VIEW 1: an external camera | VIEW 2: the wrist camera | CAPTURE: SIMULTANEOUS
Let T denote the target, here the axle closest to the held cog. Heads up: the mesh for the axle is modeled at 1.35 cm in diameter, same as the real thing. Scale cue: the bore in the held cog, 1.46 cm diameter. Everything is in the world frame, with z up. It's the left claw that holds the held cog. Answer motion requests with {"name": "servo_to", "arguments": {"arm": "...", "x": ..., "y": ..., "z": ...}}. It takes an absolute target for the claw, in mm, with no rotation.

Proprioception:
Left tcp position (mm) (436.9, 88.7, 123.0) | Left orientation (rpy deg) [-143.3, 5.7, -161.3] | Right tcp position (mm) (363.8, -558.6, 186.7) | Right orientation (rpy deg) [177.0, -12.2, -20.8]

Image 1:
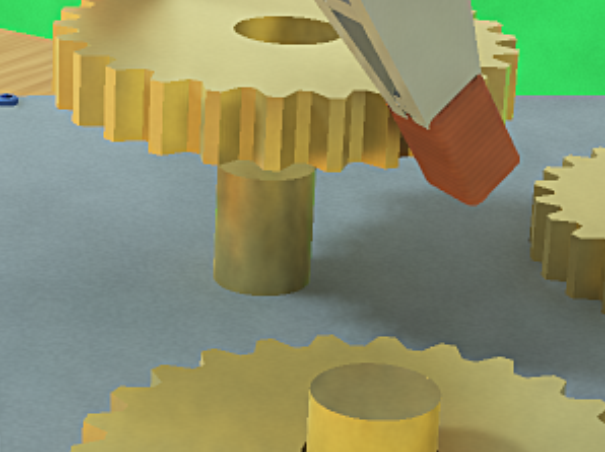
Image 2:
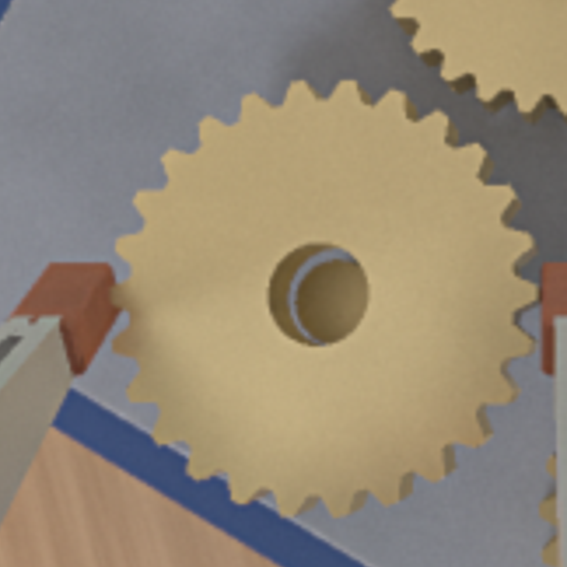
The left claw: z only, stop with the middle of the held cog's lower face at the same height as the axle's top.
{"name": "servo_to", "arguments": {"arm": "left", "x": 436.9, "y": 88.7, "z": 112.4}}
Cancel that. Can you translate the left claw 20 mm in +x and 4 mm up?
{"name": "servo_to", "arguments": {"arm": "left", "x": 456.9, "y": 88.7, "z": 127.0}}
